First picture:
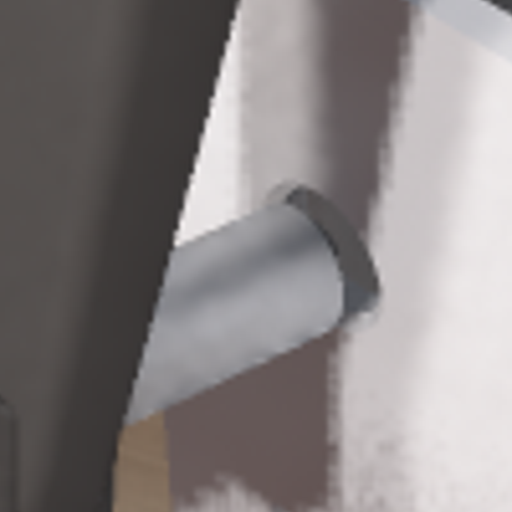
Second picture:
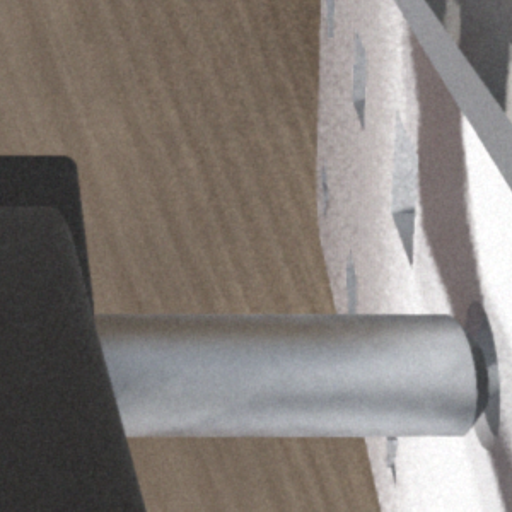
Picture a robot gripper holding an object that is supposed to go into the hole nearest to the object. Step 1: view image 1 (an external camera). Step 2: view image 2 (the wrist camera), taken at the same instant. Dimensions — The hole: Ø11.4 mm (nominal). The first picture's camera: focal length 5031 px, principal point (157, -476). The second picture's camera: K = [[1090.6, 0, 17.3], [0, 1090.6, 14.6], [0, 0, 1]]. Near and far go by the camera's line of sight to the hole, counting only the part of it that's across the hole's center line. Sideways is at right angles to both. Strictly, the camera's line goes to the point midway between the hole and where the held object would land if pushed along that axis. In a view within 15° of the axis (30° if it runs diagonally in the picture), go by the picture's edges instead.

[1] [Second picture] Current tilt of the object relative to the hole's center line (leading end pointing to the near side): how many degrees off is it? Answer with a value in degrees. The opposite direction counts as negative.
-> -9

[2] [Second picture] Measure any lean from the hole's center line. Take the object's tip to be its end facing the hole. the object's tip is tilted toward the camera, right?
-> no

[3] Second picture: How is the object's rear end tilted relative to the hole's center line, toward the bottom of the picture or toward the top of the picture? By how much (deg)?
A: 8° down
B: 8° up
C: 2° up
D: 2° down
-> D

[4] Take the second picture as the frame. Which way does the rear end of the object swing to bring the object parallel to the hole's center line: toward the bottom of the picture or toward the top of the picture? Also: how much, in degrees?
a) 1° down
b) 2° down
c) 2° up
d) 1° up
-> c

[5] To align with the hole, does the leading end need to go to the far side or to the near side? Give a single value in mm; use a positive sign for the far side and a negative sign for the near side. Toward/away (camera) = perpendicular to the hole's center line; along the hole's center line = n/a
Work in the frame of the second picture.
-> 0.1
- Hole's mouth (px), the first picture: (321, 257)
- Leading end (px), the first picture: (315, 260)
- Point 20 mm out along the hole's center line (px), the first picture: (138, 383)
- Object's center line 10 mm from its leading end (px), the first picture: (219, 304)
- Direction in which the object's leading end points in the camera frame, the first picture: [0.77, -0.26, 0.58]
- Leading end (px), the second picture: (473, 374)
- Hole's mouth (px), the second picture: (480, 373)
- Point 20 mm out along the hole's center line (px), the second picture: (264, 364)
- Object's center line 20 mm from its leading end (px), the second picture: (262, 374)
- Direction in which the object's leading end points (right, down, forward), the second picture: [1.00, 0.00, 0.00]
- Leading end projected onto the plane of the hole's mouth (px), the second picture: (481, 374)
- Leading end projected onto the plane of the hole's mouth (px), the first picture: (321, 255)

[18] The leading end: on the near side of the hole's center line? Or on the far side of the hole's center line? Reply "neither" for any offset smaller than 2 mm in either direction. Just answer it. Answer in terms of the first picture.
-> neither

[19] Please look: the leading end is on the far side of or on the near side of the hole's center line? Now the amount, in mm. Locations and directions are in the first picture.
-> Near side, 0.1 mm
